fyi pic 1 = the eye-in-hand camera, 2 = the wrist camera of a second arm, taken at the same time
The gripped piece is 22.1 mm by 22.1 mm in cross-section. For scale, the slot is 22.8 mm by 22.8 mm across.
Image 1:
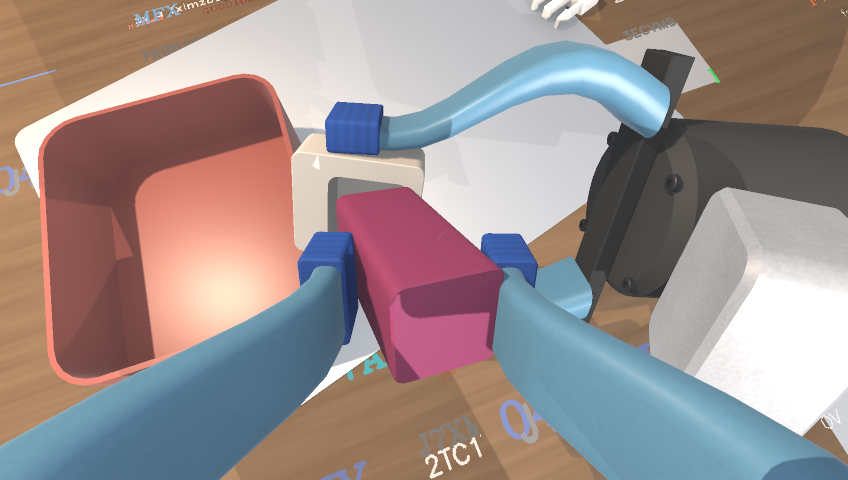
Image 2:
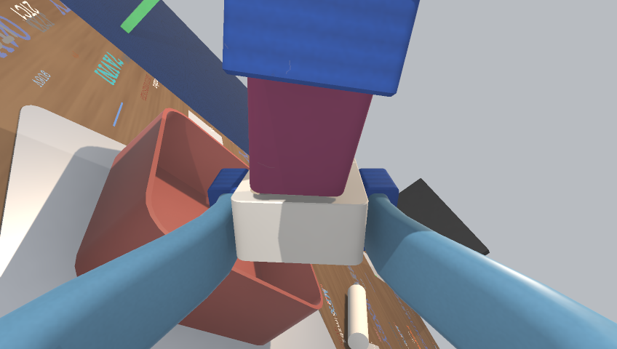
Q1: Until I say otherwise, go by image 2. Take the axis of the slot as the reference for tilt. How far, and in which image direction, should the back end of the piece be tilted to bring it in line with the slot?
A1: 6° to the left

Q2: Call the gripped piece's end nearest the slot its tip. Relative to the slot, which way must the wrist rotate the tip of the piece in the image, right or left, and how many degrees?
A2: Right, 6 degrees

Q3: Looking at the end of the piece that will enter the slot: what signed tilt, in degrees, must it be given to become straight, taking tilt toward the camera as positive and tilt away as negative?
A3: 22°

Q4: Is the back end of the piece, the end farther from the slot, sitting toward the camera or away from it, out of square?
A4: Toward the camera

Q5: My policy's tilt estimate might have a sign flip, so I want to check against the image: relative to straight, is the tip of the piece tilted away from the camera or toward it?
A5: The tip is tilted away from the camera.

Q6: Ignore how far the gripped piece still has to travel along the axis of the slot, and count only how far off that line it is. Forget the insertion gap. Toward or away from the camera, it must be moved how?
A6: Away from the camera

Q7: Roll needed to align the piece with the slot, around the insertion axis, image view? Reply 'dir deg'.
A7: cw 7

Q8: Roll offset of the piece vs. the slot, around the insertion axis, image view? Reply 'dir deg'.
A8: ccw 7

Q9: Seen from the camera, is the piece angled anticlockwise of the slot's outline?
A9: Yes
